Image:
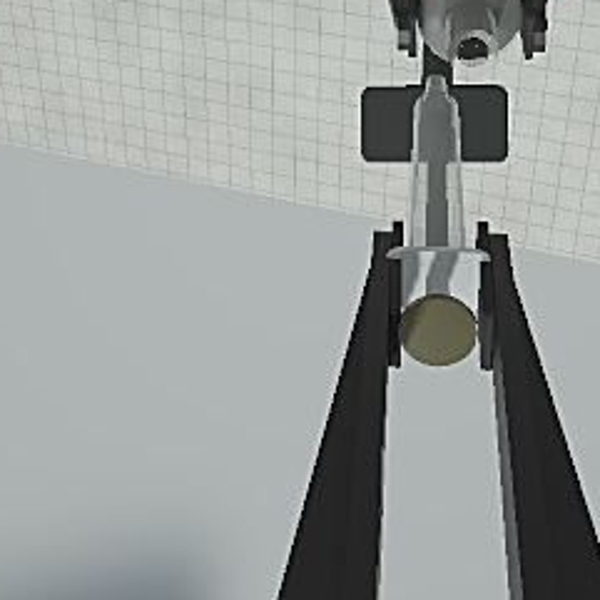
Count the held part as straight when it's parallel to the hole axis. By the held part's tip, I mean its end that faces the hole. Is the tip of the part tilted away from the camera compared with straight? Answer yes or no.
yes

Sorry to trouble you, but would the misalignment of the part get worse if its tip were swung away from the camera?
Yes

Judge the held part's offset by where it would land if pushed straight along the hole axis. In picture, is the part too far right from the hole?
No

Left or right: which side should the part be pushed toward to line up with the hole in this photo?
right

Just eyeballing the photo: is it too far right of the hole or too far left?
It's too far left.

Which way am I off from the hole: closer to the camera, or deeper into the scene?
Deeper into the scene.

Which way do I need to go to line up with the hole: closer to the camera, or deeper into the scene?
Closer to the camera.

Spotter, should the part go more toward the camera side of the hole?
Yes
